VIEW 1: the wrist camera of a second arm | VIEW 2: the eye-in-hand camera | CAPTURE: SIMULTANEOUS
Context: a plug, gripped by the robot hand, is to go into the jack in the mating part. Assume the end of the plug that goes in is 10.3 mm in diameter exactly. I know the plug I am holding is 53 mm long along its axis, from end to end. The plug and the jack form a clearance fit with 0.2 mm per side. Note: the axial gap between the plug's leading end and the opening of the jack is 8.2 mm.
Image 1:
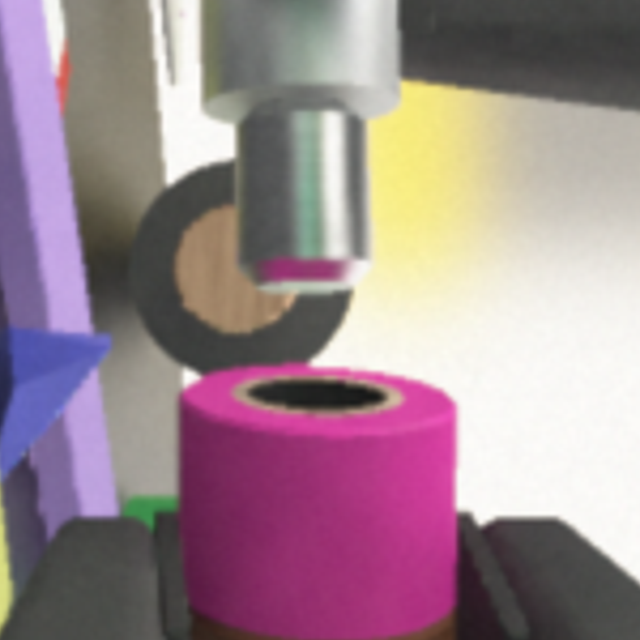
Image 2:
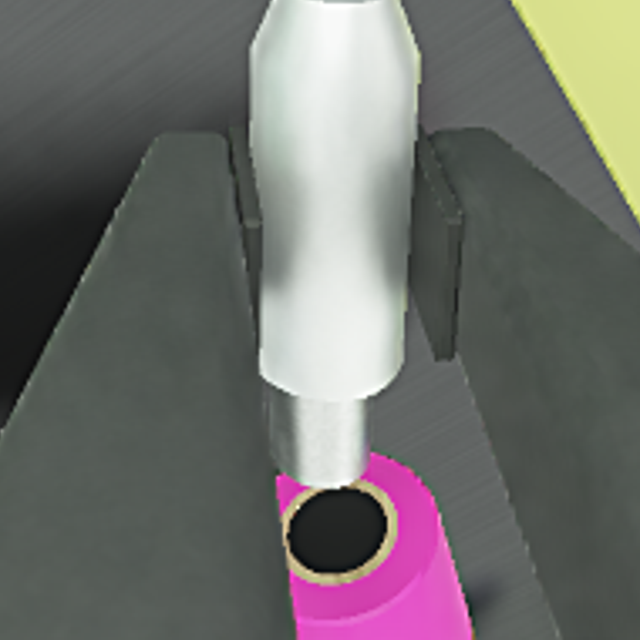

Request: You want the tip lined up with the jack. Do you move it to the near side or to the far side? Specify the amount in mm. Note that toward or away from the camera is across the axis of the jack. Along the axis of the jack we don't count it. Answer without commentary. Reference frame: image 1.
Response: 0.3 mm to the near side
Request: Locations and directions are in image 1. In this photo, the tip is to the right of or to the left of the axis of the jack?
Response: left
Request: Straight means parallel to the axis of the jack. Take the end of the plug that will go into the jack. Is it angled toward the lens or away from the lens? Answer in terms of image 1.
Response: Toward the lens
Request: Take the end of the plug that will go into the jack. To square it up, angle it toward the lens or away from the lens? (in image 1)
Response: Away from the lens
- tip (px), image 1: (305, 287)
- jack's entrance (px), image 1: (316, 394)
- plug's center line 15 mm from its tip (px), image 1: (299, 94)
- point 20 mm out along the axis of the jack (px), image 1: (320, 131)
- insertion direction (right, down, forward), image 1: [0.00, 1.00, 0.09]
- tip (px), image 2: (319, 460)
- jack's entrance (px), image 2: (336, 529)
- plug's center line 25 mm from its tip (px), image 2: (327, 250)
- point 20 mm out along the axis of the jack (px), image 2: (286, 376)
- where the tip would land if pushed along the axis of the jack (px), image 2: (339, 521)
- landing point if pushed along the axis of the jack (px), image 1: (304, 393)
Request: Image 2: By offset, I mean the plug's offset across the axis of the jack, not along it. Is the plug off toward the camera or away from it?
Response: away
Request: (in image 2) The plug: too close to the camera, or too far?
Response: Too far
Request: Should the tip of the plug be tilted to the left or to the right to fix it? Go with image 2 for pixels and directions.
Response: The tip should be tilted to the right.
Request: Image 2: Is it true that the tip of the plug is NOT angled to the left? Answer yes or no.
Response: no
